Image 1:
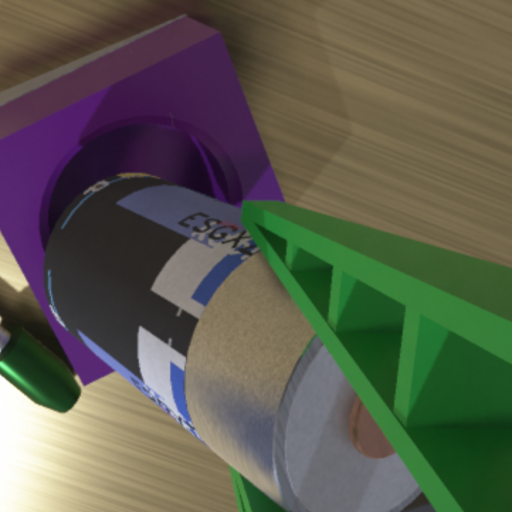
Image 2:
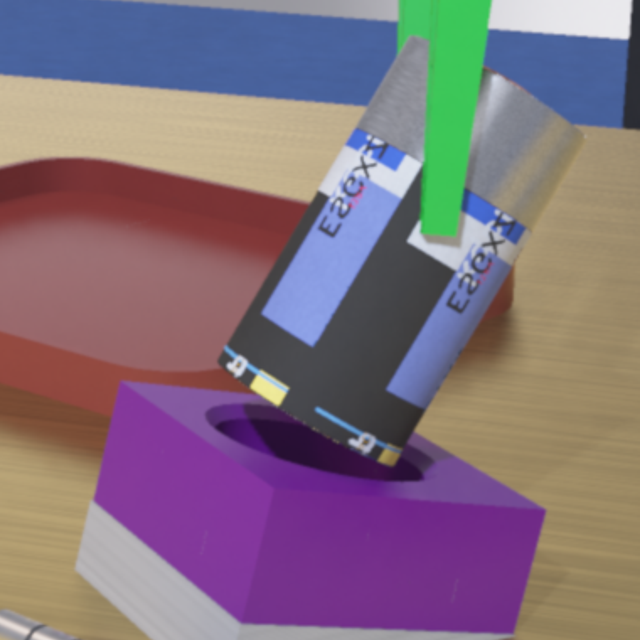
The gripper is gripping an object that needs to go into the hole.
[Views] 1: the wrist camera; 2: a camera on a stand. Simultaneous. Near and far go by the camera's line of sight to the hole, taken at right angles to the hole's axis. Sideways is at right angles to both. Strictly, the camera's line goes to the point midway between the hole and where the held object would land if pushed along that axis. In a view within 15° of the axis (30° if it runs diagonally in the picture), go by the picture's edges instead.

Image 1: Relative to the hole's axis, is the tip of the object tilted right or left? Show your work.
Tip at (122, 259)
50 mm back along its center line: (316, 371)
If it were straight, that would be at (208, 422)
The difference has a component of 120.5 px right
At about 7.76 px/mm, that's 120.5 / 7.76 = 15.5 mm
Its back end leans asin(15.5 / 50) = 18° that way, so its tip points left
=> left

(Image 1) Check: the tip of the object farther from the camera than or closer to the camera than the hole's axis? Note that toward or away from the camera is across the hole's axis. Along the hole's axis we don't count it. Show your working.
Image 1: tip at (122, 259), hole at (142, 217)
Image 2: tip at (304, 414), hole at (322, 441)
Let g be the gap along the axis, d the offset away from image 1's camera, and s the offset to the right in image 1
s ≈ -7.3 mm
In image 1 it looks 4.5 mm out along the axis: 0.43 g + 0.9 d + 0.05 s = 4.5
In image 2 it looks 3.5 mm out along the axis: 0.97 g - 0.18 d + 0.14 s = 3.5
Solving: g = 5.2 mm, d = 2.9 mm
=> farther

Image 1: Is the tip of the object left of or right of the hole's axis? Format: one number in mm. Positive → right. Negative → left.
-7.3
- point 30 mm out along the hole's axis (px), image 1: (189, 287)
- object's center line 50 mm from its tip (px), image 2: (463, 146)
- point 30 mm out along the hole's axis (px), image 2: (365, 265)
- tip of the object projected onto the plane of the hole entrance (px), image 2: (296, 444)
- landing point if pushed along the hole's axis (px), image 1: (116, 248)

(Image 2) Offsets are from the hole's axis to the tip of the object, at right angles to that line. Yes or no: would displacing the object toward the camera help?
No
